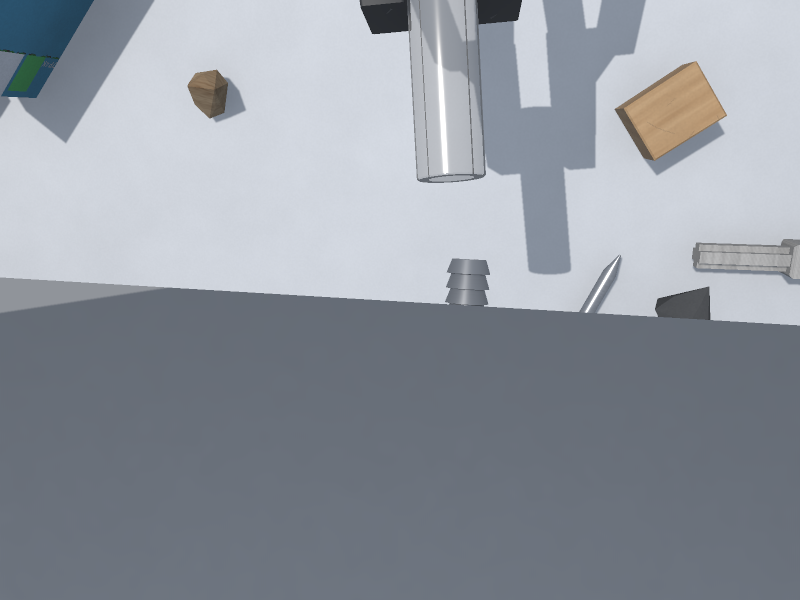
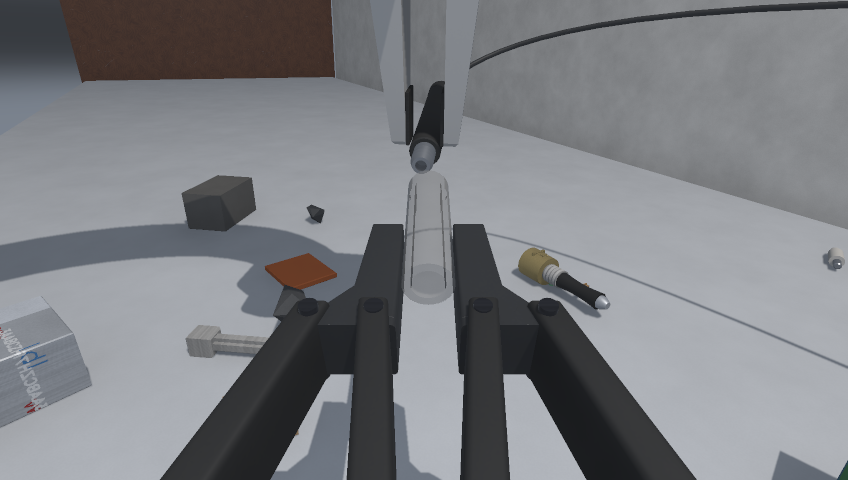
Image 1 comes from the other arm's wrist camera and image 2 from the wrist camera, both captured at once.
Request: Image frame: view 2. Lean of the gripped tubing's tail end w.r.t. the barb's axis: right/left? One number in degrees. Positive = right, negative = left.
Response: 6
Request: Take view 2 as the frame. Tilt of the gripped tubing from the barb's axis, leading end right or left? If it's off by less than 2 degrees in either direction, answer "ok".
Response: Left
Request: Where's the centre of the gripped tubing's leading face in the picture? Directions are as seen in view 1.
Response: (451, 178)
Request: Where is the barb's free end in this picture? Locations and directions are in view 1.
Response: (469, 259)
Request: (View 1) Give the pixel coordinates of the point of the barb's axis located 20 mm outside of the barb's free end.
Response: (474, 167)
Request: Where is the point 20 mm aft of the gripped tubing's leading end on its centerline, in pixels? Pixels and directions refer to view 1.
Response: (446, 85)
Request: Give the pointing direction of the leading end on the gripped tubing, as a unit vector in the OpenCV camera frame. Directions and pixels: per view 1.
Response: [0.06, 1.00, 0.06]
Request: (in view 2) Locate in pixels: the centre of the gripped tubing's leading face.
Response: (428, 188)
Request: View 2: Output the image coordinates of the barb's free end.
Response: (420, 165)
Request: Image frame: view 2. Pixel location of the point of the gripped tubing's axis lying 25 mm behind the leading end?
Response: (428, 225)
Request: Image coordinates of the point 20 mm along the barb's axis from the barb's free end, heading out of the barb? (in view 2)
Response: (414, 189)
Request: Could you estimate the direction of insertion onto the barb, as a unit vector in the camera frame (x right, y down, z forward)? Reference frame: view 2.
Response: [0.11, -0.57, 0.81]
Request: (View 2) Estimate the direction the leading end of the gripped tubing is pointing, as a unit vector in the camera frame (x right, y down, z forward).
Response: [0.00, -0.58, 0.81]
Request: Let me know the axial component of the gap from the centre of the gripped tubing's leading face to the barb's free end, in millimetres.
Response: 17 mm
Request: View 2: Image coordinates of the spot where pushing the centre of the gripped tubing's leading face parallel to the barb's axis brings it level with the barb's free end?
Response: (433, 167)
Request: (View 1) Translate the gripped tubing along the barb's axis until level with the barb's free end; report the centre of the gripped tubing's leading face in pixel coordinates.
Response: (446, 258)
